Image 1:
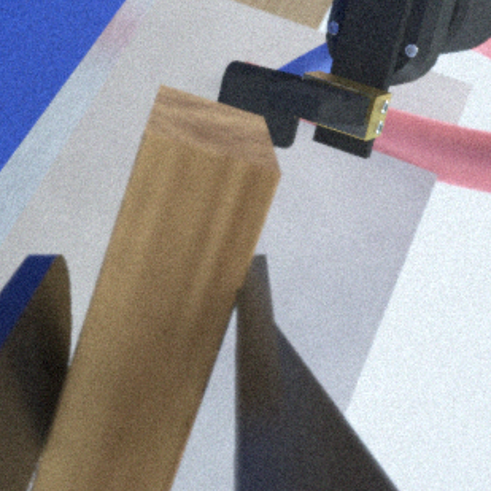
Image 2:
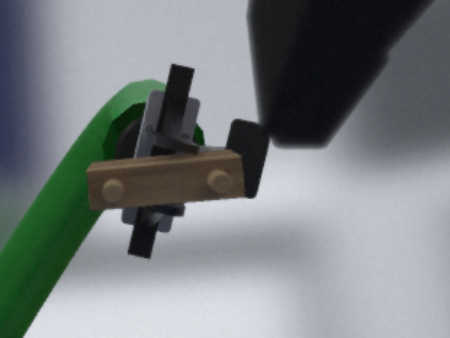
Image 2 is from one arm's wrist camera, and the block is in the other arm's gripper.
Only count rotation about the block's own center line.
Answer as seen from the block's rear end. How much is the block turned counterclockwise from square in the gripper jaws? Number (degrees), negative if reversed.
-18.4
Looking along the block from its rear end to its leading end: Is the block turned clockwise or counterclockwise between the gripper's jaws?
Clockwise
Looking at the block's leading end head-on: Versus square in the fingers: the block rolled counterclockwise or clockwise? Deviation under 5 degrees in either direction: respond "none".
Counterclockwise
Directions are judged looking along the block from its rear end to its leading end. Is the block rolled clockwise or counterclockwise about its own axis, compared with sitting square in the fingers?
Clockwise
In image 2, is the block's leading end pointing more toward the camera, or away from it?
Toward
